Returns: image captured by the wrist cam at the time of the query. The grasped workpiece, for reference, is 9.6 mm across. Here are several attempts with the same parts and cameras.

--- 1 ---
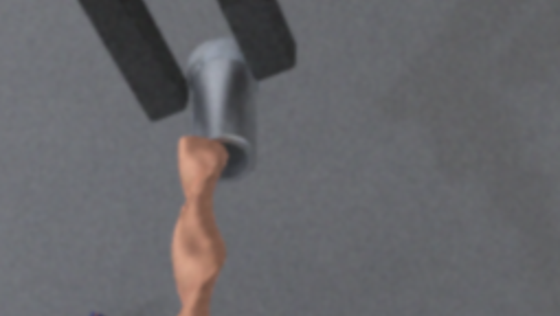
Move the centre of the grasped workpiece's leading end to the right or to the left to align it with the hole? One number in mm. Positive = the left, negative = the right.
-4

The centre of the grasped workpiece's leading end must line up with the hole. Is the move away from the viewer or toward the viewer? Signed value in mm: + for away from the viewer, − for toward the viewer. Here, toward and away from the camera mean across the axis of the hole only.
4

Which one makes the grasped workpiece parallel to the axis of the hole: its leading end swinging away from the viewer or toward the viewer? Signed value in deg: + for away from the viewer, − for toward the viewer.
0
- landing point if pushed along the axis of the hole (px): (203, 144)
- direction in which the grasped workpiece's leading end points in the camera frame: [0.03, -0.82, 0.57]

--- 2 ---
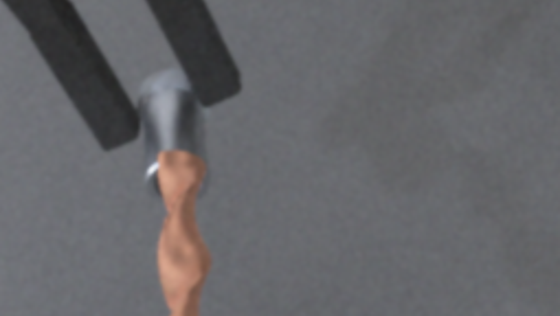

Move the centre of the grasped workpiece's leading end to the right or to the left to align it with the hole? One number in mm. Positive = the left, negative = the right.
1

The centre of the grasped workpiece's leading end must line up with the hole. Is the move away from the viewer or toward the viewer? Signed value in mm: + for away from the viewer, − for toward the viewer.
9

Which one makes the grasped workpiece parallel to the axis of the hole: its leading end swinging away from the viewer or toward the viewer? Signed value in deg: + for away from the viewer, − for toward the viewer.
0
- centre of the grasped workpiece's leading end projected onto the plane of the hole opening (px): (181, 151)
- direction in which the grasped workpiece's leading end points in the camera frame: [-0.03, -0.78, 0.62]
